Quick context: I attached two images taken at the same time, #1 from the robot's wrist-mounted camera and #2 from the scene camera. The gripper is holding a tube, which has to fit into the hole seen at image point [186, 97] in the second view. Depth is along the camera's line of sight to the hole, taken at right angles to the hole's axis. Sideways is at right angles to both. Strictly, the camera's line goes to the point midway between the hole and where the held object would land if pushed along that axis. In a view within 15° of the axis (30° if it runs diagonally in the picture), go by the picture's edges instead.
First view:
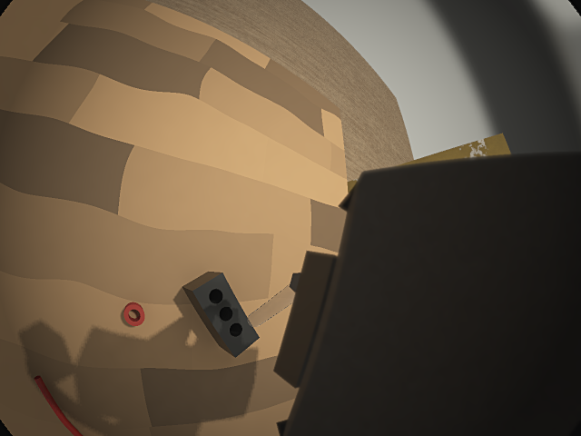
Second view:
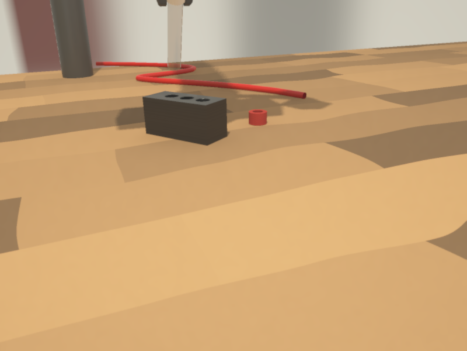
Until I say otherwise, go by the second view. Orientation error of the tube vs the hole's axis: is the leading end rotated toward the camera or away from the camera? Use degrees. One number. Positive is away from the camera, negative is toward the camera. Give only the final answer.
33
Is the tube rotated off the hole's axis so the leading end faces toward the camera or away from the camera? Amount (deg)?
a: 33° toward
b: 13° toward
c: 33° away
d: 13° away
c
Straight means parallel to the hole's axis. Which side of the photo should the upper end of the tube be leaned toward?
The left.
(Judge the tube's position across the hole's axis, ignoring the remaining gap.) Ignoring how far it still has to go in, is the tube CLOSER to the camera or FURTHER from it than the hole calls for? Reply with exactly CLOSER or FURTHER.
CLOSER
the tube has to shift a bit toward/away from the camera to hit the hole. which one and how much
away, 1.4 mm
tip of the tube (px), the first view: (252, 321)
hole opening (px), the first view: (226, 313)
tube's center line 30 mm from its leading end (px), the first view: (281, 300)
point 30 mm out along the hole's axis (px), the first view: (248, 322)
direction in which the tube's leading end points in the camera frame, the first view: [-0.63, 0.66, 0.41]
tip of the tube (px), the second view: (174, 67)
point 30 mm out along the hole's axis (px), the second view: (184, 56)
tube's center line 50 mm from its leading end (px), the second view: (175, 3)
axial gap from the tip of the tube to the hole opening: 22.8 mm
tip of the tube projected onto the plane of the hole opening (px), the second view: (176, 98)
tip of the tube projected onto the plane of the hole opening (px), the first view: (236, 314)
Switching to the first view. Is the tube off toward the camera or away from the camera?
away from the camera
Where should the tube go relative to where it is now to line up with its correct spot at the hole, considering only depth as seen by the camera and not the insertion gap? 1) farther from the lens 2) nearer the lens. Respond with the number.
2
